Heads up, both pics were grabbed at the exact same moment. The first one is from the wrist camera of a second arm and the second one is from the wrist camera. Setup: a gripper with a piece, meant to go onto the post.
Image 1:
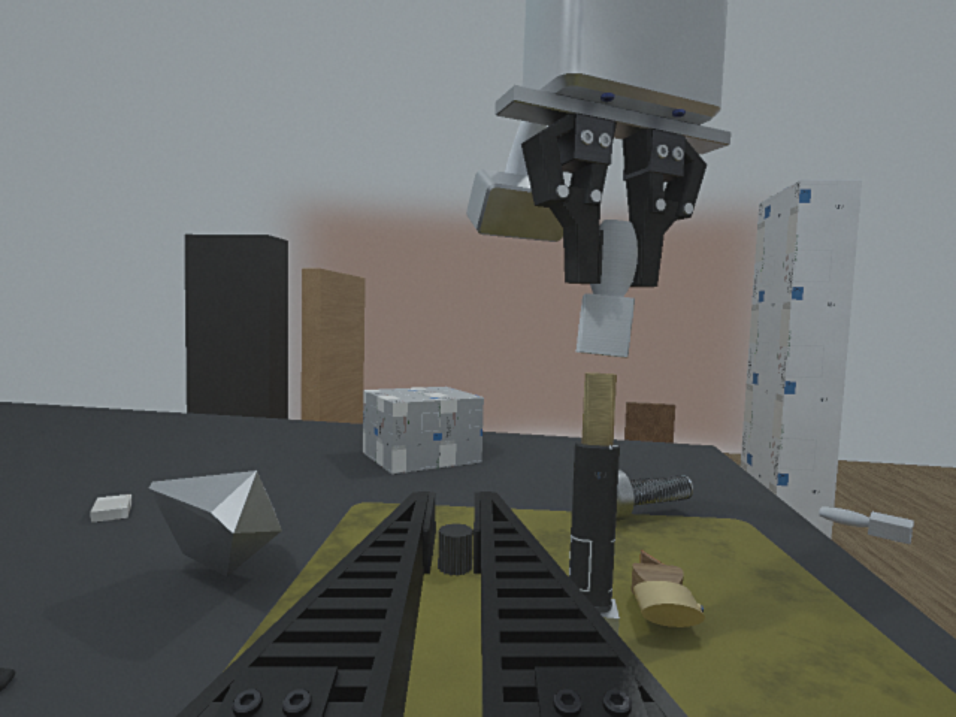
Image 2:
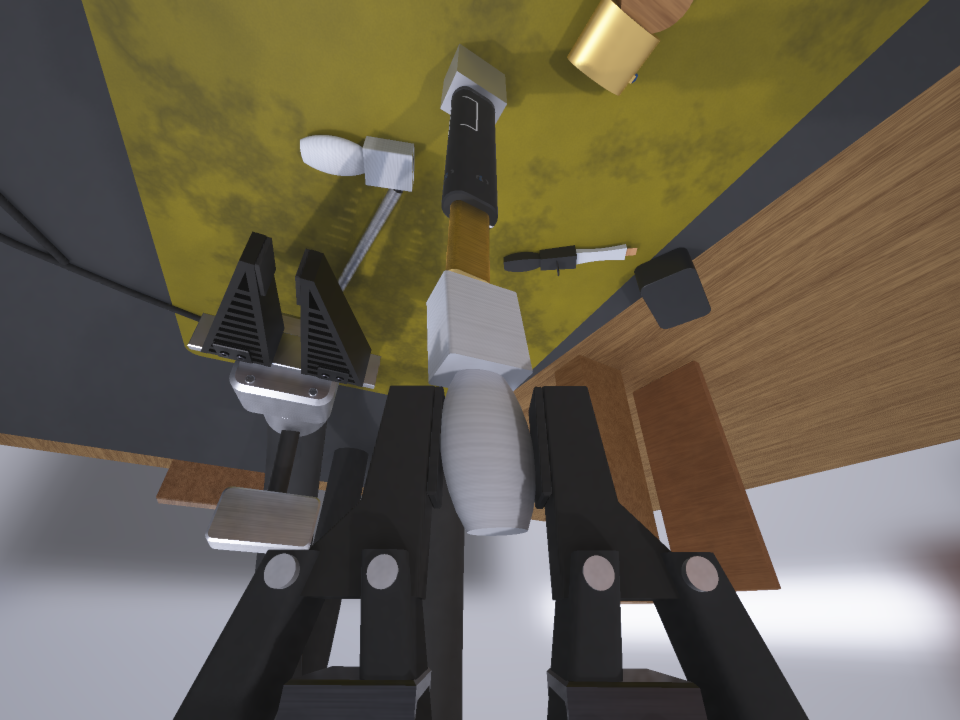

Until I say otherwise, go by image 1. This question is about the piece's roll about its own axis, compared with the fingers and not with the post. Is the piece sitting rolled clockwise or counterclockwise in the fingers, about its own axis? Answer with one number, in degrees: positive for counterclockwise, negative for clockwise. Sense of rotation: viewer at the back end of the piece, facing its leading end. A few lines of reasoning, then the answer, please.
Across its leading end, its midline runs from (577, 352) to (625, 357)
Square in the fingers, that would run from (581, 352) to (620, 357)
So it's rolled about 28° clockwise
So: -28
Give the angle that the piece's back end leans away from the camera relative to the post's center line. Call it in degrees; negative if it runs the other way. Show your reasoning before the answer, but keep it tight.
If it were straight, the piece would be seen about 86° from end-on
It's seen about 91° from end-on
Its back end leans 91 - 86 = 5° away from the camera, so its leading end points toward the camera
So: 5
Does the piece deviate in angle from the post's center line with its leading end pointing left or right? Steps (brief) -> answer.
Leading end at (601, 354)
50 mm back along its center line: (615, 236)
If it were straight, that would be at (607, 234)
The difference has a component of 8.4 px right
At about 2.47 px/mm, that's 8.4 / 2.47 = 3.4 mm
Its back end leans asin(3.4 / 50) = 4° that way, so its leading end points left
So: Left
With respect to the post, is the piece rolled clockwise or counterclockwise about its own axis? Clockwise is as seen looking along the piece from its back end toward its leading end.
Counterclockwise
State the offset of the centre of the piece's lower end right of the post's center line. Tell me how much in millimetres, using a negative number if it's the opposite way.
-0.2
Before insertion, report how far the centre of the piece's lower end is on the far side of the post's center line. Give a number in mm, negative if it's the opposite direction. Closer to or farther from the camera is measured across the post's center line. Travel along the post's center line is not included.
2.4
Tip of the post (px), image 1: (600, 373)
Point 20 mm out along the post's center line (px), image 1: (603, 325)
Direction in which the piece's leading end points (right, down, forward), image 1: [-0.11, 0.99, 0.02]
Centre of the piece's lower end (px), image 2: (471, 297)
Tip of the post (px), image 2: (467, 281)
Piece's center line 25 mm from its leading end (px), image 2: (481, 379)
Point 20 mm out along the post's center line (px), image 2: (465, 340)
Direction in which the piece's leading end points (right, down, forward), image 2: [-0.09, -0.82, 0.57]
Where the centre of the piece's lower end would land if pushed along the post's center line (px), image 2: (472, 276)
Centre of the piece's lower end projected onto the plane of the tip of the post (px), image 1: (600, 373)
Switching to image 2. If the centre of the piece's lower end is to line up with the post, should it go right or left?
Left
